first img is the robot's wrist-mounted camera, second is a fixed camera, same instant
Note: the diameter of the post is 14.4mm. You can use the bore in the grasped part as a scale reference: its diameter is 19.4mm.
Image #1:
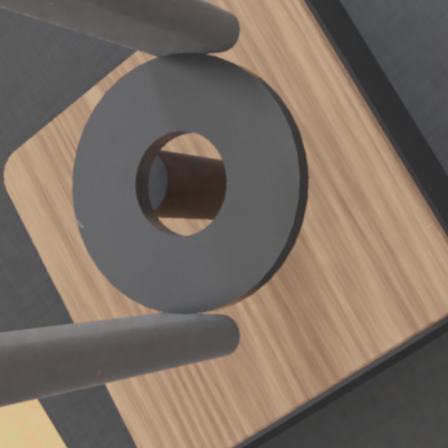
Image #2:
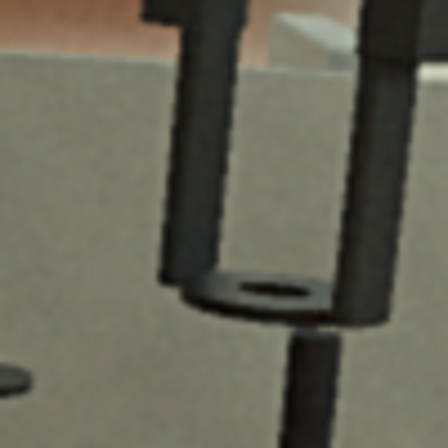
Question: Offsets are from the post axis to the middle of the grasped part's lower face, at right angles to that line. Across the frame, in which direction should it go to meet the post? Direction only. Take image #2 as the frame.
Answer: right

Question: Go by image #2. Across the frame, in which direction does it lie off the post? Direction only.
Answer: left

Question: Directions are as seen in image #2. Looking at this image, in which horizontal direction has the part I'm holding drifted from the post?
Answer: To the left.

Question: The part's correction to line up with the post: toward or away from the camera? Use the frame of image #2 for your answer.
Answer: Away
